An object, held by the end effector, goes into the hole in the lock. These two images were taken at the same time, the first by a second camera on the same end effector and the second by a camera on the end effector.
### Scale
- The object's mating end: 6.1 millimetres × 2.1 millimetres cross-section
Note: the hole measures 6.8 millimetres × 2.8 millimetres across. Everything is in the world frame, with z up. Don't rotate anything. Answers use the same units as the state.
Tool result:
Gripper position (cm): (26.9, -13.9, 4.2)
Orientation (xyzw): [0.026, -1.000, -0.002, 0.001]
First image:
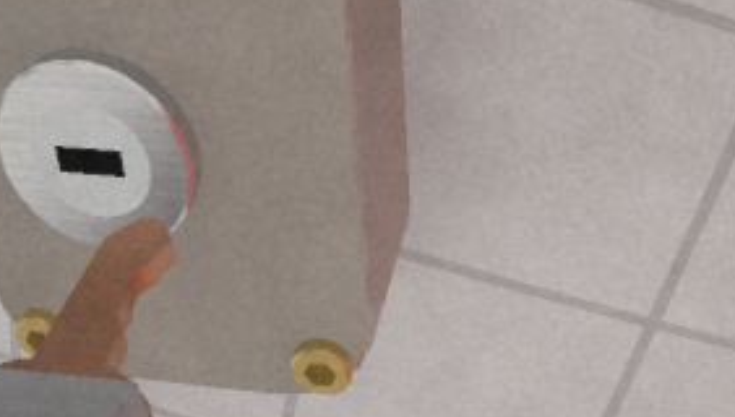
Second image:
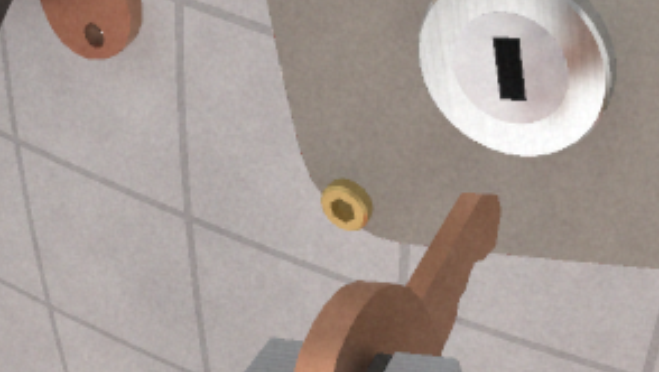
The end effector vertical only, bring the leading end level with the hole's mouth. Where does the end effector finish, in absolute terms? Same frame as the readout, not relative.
(26.9, -13.9, 3.3)
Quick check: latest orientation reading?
[0.026, -1.000, -0.002, 0.001]
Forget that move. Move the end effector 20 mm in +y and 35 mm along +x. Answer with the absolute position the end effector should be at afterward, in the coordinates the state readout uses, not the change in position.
(30.4, -11.9, 4.2)
